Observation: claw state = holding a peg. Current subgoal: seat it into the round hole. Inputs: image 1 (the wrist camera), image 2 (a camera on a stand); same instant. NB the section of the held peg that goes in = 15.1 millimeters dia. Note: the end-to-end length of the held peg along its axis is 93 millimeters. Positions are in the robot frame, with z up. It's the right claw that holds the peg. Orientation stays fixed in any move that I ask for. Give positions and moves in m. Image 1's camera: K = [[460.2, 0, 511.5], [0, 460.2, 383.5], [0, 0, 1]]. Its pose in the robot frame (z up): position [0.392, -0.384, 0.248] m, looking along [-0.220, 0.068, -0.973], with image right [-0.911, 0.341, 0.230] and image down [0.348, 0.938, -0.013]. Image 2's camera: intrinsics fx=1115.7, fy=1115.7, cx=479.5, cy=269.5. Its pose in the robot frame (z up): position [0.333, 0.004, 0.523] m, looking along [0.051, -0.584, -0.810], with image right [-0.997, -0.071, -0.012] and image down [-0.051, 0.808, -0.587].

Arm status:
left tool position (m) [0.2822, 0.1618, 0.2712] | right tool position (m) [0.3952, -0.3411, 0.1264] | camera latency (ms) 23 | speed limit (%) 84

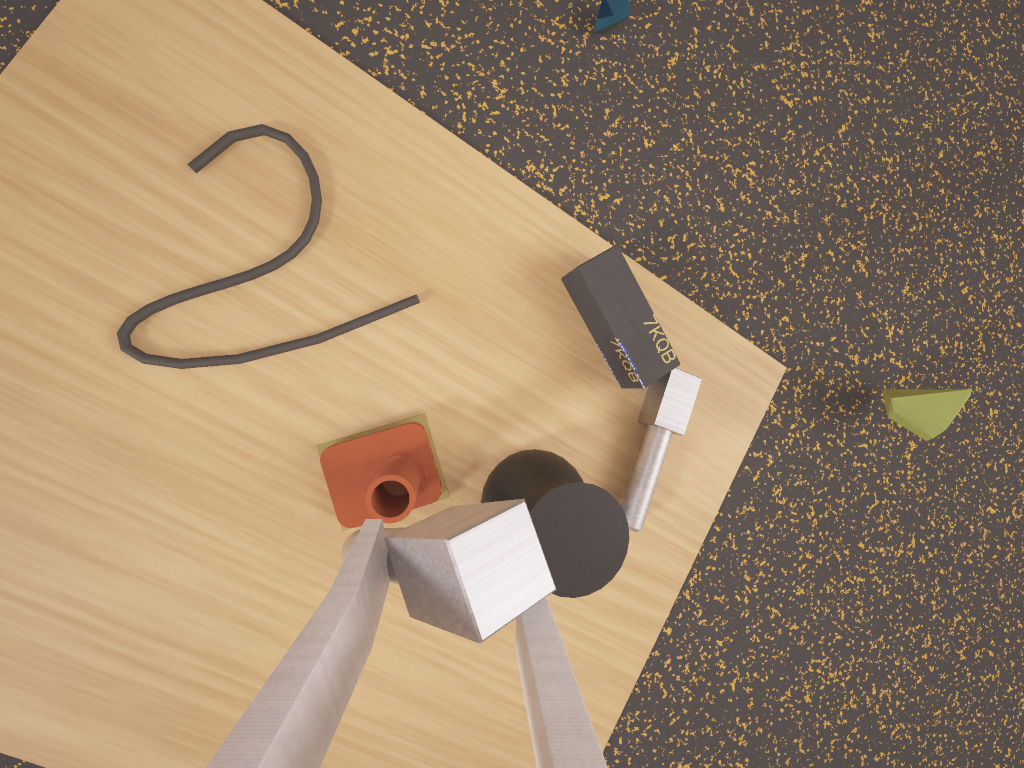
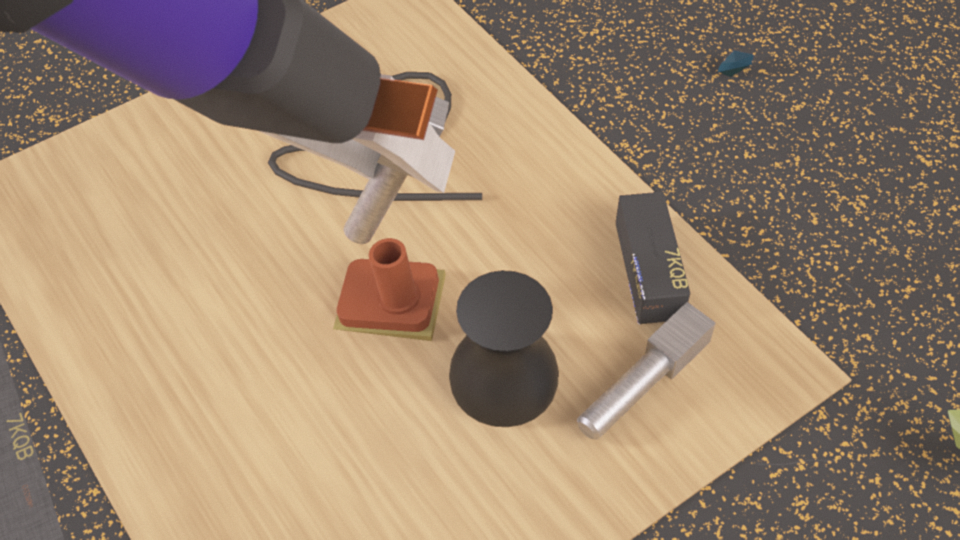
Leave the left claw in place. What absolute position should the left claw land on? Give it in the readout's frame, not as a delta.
[0.2822, 0.1618, 0.2712]
